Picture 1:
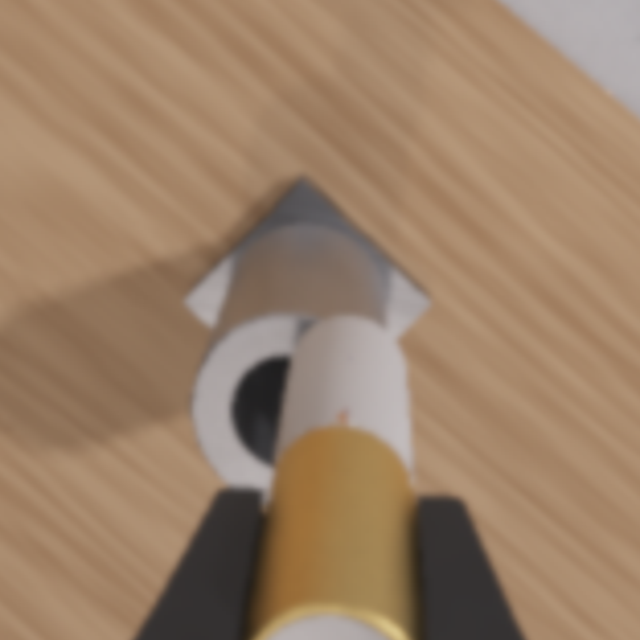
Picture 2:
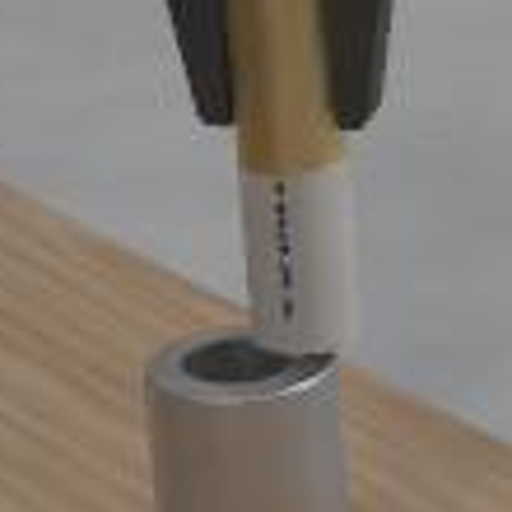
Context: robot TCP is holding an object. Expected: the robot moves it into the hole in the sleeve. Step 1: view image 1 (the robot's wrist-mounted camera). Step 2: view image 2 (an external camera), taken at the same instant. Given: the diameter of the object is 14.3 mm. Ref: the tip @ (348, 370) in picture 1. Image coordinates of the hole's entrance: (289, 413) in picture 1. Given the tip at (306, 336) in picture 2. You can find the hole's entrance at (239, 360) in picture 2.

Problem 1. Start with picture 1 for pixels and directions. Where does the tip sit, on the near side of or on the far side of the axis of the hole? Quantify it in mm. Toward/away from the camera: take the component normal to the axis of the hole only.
near side, 7.0 mm

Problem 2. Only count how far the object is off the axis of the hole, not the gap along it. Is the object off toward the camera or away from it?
toward

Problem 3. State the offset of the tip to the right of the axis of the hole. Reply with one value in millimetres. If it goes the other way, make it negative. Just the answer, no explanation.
6.7

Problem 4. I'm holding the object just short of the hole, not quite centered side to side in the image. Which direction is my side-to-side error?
Rightward.

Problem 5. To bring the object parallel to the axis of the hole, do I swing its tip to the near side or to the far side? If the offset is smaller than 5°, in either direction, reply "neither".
neither
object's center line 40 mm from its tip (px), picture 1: (336, 603)
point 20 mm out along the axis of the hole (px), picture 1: (274, 514)
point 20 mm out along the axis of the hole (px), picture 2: (226, 218)
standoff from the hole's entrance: 1.1 mm
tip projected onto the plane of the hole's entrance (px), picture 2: (306, 344)
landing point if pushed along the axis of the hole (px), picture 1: (348, 366)
